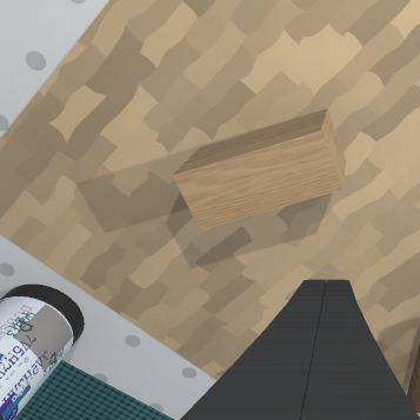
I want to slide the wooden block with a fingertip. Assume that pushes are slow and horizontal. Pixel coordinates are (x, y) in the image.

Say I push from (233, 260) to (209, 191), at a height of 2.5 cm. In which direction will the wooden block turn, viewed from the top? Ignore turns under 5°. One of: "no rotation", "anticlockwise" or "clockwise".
clockwise
